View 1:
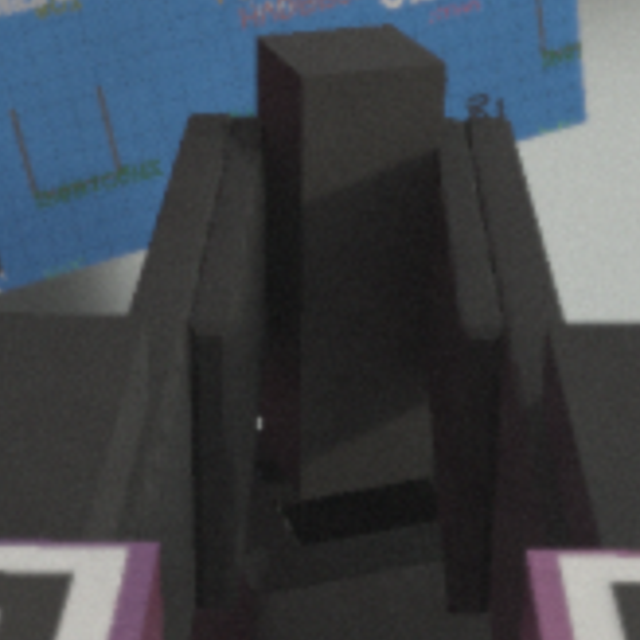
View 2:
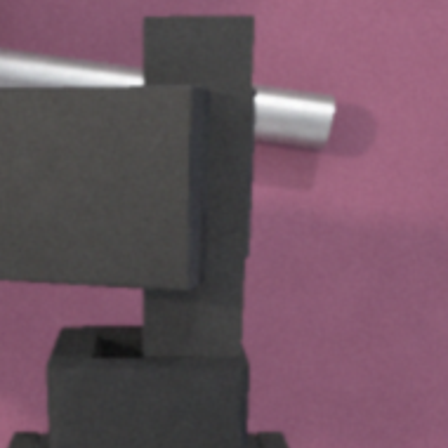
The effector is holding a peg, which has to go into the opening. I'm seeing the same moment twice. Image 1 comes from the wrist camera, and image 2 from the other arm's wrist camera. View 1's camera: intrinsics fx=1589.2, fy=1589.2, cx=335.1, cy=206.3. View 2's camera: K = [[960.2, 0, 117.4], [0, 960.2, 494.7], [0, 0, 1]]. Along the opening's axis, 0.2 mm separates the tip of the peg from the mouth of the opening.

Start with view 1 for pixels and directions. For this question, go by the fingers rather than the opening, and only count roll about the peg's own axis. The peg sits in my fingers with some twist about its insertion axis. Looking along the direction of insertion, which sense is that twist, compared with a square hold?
Counterclockwise

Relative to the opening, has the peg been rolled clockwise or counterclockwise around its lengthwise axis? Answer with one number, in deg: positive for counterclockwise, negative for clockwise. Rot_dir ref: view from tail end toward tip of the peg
1

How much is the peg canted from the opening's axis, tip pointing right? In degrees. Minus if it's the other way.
0

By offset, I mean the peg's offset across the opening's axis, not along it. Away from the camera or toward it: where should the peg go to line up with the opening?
Toward it

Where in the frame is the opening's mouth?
[350, 489]

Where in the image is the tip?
[342, 454]

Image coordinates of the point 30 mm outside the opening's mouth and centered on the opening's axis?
[355, 82]

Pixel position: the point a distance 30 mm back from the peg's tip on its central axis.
[348, 58]

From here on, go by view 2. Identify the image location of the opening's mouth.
[147, 345]

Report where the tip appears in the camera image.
[189, 346]

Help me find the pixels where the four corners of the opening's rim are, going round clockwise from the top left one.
[101, 335], [194, 334], [199, 357], [96, 357]

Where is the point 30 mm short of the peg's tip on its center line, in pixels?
[195, 28]

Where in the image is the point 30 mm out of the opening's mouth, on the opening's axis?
[148, 31]

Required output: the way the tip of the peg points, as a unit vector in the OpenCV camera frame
[0.01, 0.93, 0.38]

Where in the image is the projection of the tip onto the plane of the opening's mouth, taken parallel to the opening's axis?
[189, 347]

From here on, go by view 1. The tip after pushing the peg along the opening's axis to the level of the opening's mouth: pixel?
[342, 456]

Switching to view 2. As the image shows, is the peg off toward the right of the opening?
Yes

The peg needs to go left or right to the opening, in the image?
Left
